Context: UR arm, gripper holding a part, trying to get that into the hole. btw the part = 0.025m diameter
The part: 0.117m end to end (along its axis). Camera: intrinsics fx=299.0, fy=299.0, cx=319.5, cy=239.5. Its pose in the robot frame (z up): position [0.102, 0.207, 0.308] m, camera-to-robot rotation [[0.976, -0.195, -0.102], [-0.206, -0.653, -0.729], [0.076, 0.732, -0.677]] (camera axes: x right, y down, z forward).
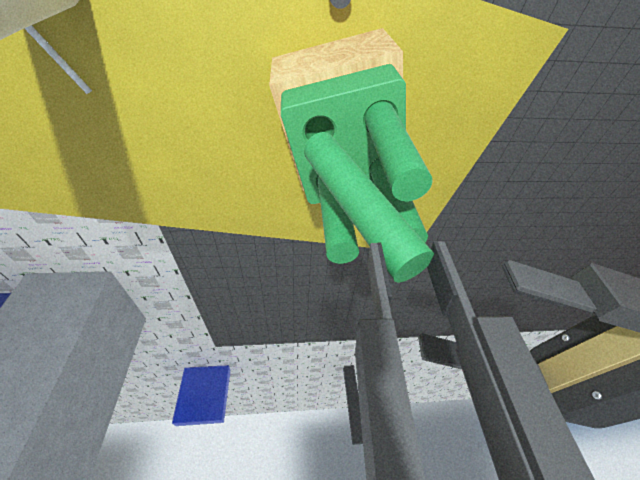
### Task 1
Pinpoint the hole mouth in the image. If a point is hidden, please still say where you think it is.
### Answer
(319, 132)
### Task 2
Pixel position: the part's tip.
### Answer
(319, 147)
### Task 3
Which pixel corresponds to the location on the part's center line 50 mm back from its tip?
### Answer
(352, 189)
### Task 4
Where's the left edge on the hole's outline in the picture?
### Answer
(305, 134)
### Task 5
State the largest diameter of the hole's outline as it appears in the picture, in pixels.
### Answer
30 px
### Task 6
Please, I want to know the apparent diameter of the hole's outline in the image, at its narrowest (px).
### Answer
28 px
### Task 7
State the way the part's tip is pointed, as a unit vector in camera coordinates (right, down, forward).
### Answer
[-0.43, -0.71, 0.56]
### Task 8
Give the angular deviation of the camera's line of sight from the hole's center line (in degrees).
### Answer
27.7°
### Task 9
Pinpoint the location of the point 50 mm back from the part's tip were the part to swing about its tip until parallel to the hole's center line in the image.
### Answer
(325, 189)
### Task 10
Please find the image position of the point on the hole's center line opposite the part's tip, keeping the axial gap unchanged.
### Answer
(323, 155)
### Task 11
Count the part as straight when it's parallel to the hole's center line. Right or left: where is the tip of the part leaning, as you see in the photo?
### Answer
left
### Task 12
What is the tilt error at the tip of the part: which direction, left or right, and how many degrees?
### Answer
Left, 20.3°
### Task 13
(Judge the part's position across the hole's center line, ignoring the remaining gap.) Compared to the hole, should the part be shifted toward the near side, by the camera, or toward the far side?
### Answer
Toward the far side, 7.4 mm.
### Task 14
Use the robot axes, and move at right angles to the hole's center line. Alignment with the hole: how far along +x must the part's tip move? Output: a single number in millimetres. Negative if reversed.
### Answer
1.6
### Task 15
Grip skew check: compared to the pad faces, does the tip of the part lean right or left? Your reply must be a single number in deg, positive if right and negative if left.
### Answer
-24.8
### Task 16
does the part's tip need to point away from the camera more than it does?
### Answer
yes
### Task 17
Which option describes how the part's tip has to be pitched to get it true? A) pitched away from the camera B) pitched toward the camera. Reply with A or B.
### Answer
A
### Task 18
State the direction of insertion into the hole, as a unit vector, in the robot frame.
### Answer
[0.00, 0.00, -1.00]
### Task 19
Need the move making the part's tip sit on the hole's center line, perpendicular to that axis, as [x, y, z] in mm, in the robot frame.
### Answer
[1.6, -7.5, 0.0]
